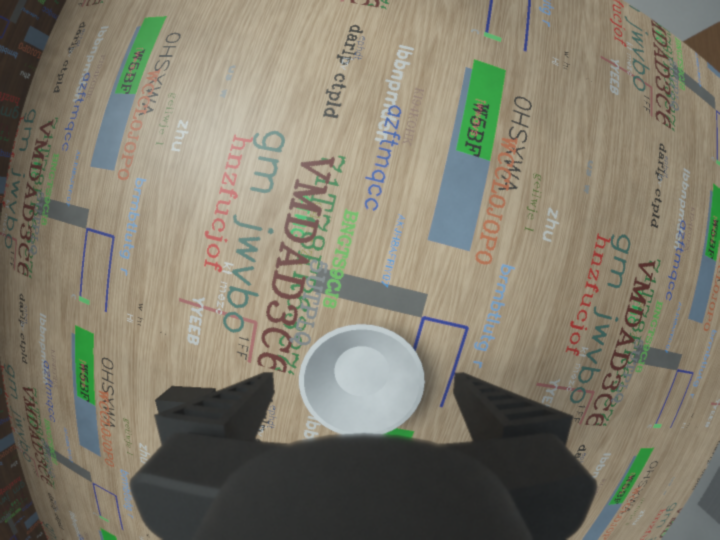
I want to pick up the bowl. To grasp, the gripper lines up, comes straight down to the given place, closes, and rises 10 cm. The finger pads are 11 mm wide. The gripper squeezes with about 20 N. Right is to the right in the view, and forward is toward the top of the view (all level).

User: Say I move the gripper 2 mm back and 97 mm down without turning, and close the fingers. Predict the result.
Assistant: It slips out as the fingers close.

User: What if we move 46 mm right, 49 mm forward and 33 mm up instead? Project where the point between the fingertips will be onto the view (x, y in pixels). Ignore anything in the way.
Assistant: (497, 291)

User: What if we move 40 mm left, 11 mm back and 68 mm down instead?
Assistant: (301, 356)

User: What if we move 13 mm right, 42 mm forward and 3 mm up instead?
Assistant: (396, 296)

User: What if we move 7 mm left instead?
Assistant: (349, 385)

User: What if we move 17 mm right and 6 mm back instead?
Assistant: (400, 395)

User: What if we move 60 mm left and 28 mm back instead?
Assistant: (243, 430)

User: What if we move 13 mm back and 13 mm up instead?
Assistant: (363, 424)

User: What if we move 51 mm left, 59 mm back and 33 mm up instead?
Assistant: (250, 520)
